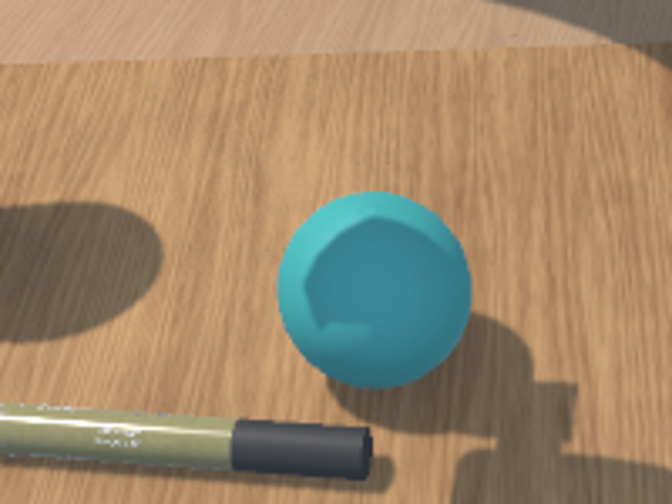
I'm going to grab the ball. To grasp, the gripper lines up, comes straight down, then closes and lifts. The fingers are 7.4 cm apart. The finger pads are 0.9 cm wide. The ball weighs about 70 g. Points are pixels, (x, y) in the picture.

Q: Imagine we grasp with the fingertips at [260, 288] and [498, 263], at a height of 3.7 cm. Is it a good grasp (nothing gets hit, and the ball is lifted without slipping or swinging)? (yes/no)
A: yes
